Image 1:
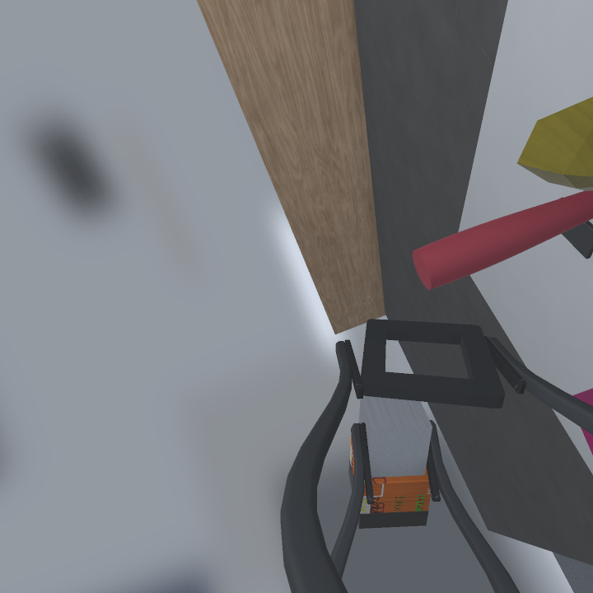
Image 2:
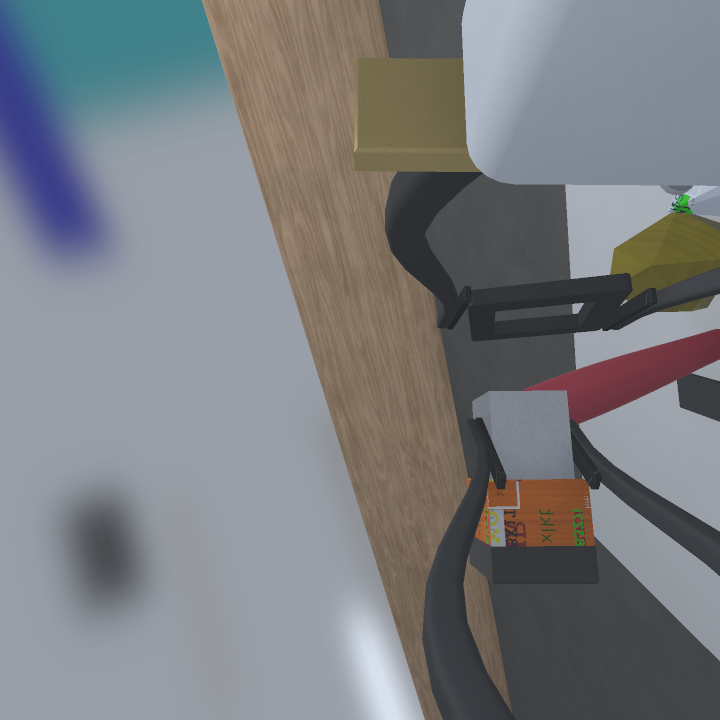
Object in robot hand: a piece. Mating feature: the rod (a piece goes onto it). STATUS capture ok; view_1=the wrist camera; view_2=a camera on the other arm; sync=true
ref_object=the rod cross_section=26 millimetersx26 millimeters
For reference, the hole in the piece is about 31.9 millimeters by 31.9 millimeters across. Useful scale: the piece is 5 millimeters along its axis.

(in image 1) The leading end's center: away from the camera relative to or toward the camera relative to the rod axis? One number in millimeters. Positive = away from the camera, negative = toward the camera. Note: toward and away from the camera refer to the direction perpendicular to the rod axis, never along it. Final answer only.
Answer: -2
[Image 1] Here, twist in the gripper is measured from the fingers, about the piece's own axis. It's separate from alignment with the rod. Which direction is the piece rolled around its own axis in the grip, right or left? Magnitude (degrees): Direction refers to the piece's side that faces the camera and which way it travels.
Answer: 14° left
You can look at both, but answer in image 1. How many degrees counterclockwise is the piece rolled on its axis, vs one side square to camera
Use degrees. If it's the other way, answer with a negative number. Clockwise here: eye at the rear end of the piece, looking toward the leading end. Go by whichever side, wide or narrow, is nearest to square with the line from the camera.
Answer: 7
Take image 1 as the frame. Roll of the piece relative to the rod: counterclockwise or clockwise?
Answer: clockwise
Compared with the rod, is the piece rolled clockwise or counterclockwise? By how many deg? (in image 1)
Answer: 14° clockwise
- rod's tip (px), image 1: [394, 407]
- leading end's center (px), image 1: [424, 362]
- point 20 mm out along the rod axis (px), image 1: [398, 371]
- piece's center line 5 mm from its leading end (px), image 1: [425, 352]
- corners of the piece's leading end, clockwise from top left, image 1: [366, 328], [478, 335], [504, 410], [359, 396]
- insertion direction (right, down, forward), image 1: [0.02, 0.90, 0.43]
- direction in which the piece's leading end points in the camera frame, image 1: [0.05, 0.90, 0.44]
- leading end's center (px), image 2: [540, 319]
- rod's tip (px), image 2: [516, 396]
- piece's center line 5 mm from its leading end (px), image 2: [538, 306]
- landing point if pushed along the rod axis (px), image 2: [546, 394]
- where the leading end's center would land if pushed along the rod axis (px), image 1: [417, 414]
